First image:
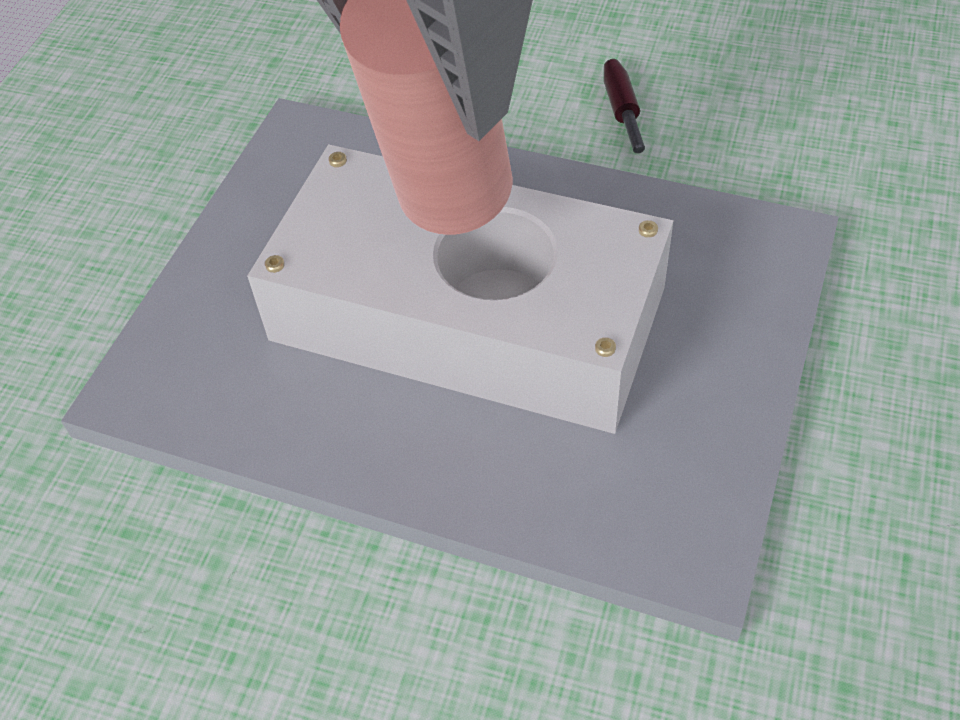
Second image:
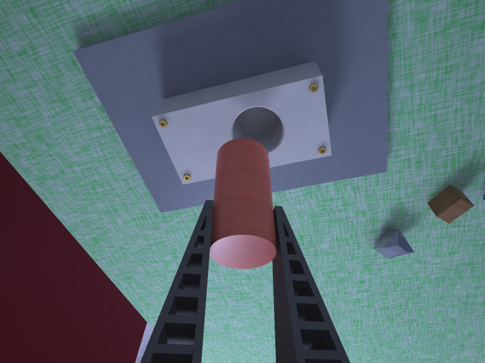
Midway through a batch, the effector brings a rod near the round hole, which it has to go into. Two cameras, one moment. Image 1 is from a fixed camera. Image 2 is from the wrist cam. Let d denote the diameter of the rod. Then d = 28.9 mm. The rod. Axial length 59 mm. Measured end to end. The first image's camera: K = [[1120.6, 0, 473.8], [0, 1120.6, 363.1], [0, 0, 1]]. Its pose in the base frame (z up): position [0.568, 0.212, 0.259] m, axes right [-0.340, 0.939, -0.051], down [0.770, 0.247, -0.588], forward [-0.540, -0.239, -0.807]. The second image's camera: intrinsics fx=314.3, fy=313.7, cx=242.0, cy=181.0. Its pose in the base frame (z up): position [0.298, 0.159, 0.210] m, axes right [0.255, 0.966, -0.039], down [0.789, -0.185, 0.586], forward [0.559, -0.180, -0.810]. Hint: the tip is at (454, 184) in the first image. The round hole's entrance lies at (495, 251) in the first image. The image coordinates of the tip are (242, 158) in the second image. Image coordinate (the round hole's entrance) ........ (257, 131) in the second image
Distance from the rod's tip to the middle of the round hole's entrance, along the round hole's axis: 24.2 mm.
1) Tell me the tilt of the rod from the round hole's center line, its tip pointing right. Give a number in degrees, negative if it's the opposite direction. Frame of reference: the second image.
-2
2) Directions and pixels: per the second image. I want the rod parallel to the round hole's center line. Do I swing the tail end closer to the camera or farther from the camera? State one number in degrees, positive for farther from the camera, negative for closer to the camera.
-12
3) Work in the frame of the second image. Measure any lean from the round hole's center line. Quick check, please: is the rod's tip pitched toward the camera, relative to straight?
Yes
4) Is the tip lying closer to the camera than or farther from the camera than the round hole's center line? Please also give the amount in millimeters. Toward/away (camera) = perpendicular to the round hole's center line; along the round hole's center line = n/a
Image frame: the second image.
Farther, 4 mm
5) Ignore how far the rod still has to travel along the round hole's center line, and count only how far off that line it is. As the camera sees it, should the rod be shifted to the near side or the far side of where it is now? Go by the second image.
the near side
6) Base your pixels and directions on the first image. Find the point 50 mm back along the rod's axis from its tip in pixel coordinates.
(418, 48)
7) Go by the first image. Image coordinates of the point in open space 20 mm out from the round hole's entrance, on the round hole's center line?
(492, 198)
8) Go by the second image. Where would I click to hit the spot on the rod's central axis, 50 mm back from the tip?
(242, 234)
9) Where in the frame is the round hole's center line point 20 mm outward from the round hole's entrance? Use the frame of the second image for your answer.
(257, 148)
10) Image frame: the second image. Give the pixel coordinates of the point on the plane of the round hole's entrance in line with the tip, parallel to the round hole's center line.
(244, 137)
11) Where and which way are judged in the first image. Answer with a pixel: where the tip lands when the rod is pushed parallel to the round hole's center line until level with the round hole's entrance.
(460, 250)
